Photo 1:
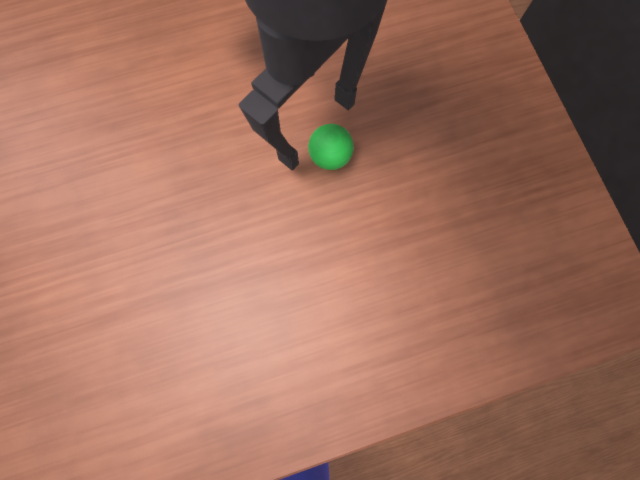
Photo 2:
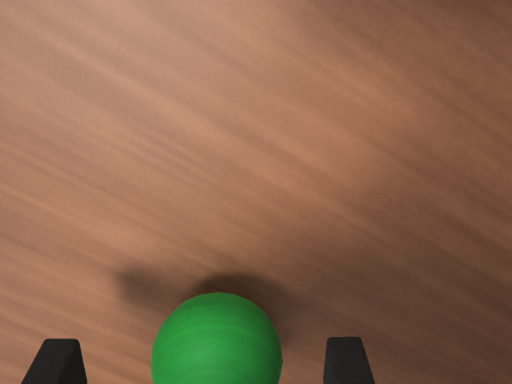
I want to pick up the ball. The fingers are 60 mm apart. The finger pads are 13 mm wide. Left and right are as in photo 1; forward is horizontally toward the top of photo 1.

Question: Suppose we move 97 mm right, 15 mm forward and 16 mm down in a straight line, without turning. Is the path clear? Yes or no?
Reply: No
